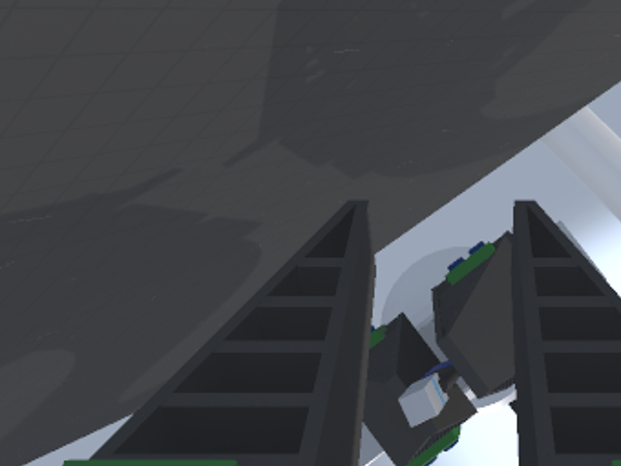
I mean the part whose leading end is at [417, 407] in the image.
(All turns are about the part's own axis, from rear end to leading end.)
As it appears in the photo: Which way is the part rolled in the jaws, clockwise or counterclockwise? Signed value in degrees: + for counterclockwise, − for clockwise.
-11.8
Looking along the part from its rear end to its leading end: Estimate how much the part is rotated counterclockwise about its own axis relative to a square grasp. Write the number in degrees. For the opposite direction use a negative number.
11.8
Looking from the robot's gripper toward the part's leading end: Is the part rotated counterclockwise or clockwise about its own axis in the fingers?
Counterclockwise
